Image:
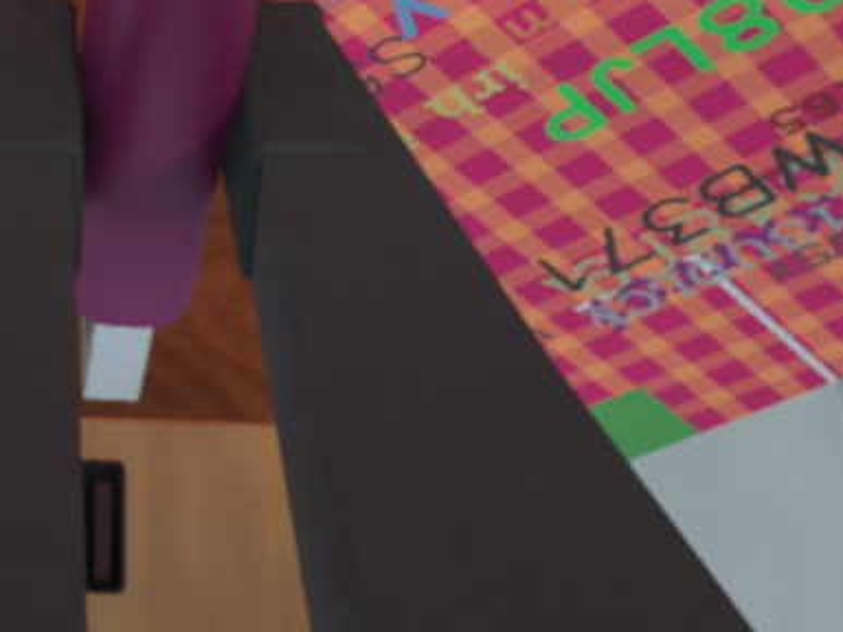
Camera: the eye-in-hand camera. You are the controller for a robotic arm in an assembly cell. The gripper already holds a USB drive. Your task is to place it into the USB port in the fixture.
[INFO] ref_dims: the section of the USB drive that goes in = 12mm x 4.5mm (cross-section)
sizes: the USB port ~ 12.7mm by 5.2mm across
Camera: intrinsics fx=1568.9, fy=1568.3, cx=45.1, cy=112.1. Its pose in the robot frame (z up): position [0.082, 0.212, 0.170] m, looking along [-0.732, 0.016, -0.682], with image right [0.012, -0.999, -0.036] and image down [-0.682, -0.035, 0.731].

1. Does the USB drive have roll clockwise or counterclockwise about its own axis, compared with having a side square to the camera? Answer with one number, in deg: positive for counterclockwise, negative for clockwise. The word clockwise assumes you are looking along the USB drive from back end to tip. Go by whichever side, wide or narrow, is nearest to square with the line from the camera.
10
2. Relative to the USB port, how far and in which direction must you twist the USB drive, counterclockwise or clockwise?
Twist it 2° clockwise.
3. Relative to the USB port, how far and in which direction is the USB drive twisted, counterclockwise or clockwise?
It's twisted 2° counterclockwise.
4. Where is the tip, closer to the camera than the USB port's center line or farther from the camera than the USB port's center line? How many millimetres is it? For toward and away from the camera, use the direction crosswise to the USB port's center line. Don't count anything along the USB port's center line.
5 mm farther
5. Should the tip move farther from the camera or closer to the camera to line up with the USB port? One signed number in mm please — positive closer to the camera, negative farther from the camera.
5
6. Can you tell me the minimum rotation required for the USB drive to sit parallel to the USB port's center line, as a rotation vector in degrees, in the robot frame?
[0, -1, 3]
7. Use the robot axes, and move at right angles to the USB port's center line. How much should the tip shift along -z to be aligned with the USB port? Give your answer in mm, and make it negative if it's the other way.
-5
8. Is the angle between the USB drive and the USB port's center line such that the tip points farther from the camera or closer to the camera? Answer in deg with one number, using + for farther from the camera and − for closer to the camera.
-1
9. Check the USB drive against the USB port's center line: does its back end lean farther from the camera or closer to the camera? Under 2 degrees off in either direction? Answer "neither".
neither
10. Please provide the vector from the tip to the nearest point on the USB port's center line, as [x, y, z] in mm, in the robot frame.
[0.0, 0.4, 4.6]
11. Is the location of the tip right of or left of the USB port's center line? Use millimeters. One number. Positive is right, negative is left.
0
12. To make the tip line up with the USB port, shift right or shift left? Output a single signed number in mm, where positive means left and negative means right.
0
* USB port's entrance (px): (93, 524)
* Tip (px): (108, 339)
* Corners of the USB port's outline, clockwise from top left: (66, 461), (122, 463), (121, 591), (62, 589)
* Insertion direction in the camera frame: [-0.01, 0.68, 0.73]
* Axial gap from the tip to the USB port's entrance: 22 mm
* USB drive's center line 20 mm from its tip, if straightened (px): (119, 180)
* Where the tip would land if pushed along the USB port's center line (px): (98, 478)
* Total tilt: 4 degrees
